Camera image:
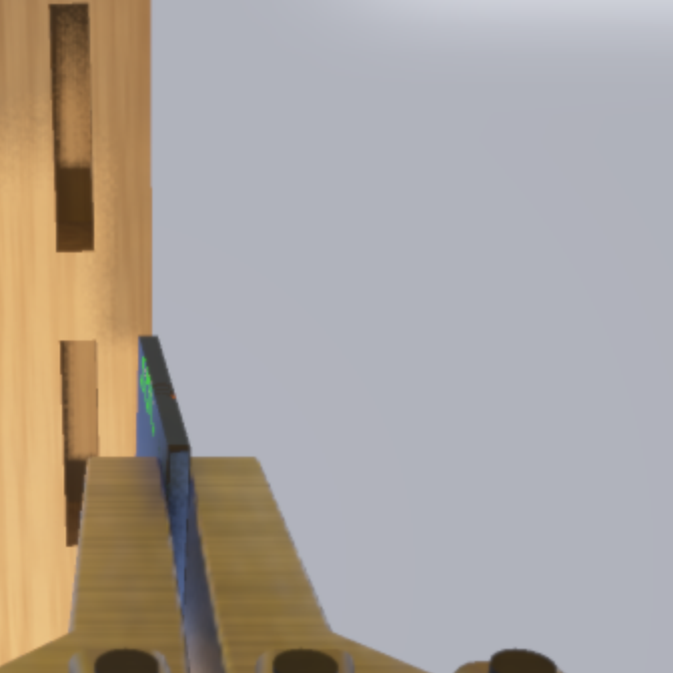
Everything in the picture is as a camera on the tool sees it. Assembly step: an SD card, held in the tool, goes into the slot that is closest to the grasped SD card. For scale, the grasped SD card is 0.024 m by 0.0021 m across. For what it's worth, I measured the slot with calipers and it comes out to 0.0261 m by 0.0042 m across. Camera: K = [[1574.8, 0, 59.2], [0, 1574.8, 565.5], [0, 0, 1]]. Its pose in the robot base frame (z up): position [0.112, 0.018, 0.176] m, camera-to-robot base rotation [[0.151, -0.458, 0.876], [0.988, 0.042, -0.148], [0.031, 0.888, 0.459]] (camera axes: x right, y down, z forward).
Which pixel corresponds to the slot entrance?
[80, 446]
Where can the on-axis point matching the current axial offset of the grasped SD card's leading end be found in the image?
[81, 470]
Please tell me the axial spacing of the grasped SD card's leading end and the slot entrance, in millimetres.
7.0 mm
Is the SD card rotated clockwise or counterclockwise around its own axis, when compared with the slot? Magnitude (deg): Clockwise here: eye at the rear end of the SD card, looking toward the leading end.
Clockwise, 2°
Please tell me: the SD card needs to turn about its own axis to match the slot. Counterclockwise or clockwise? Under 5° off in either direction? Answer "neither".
neither
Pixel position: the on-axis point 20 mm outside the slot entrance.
[83, 520]
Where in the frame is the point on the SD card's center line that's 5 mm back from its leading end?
[149, 454]
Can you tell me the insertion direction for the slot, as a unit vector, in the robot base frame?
[0.99, -0.15, 0.00]
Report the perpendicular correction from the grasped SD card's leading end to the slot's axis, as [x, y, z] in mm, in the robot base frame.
[-1.1, -7.2, 3.9]
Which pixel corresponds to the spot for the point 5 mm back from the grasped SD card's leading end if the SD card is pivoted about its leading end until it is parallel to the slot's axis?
[147, 454]
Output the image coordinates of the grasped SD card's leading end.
[145, 437]
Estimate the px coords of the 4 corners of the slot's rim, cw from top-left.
[59, 340], [96, 339], [101, 545], [66, 546]
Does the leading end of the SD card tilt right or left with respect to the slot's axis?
Left
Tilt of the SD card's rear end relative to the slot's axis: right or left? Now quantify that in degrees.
Right, 2°
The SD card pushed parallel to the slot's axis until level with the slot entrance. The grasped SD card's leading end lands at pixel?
[142, 413]
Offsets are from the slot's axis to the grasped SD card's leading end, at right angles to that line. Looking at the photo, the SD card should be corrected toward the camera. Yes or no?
No
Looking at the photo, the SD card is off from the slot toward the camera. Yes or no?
Yes
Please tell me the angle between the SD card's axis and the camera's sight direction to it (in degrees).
23°
